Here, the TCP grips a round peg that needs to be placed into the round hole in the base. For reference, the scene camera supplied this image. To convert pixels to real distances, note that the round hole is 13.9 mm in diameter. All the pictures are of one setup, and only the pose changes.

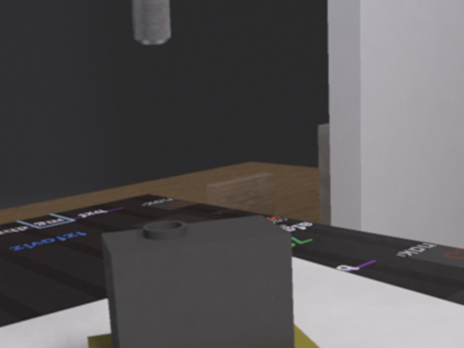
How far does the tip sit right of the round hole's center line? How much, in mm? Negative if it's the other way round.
0.5
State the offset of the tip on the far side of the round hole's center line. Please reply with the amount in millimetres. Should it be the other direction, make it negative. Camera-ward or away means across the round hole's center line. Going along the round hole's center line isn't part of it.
-13.7
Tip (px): (152, 41)
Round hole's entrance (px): (164, 225)

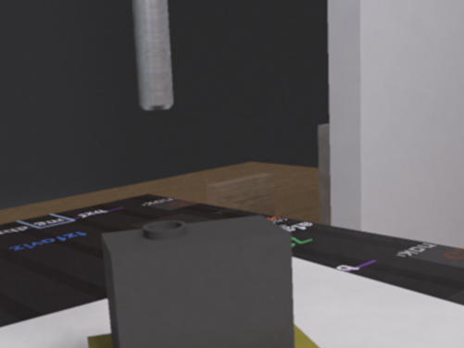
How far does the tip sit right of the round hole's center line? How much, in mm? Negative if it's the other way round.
0.2
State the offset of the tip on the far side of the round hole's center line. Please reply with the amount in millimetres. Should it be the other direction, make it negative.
-0.4
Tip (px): (156, 109)
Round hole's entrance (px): (164, 225)

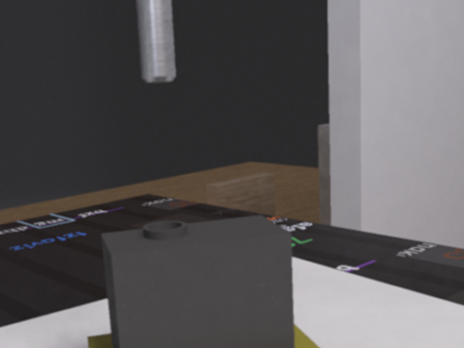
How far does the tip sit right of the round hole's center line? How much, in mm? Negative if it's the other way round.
1.9
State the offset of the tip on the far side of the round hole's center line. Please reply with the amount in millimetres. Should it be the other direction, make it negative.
0.2
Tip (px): (158, 81)
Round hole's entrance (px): (164, 225)
